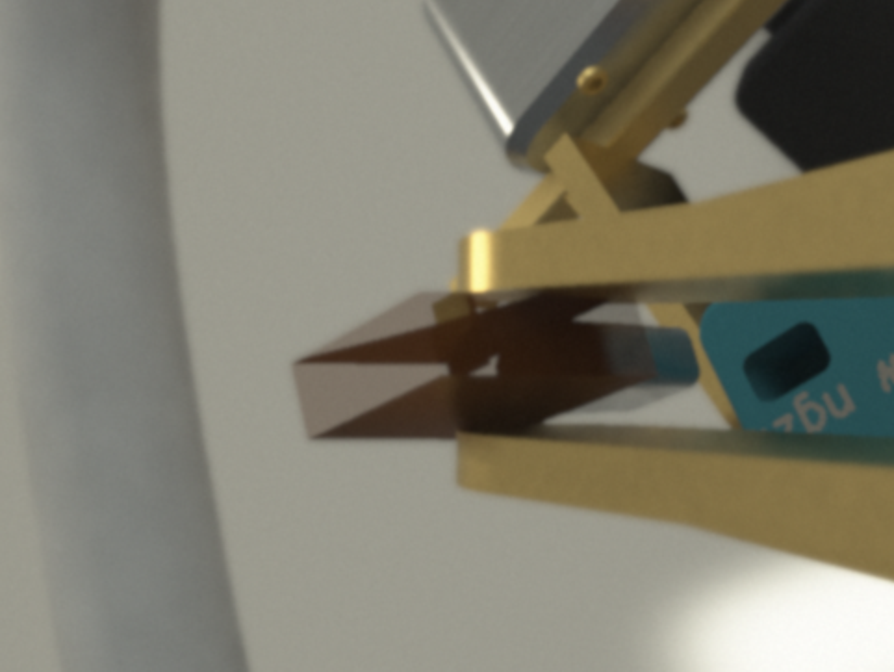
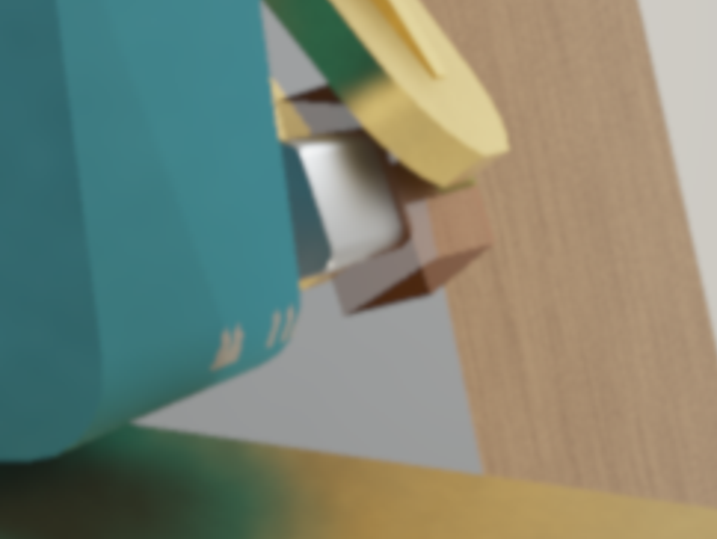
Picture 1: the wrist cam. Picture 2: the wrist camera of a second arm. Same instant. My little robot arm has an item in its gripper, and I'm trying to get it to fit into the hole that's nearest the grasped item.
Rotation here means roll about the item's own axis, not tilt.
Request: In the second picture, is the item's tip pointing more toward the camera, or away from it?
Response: Toward
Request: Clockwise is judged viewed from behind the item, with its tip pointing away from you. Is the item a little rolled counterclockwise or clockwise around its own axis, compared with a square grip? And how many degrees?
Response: 20 degrees counterclockwise
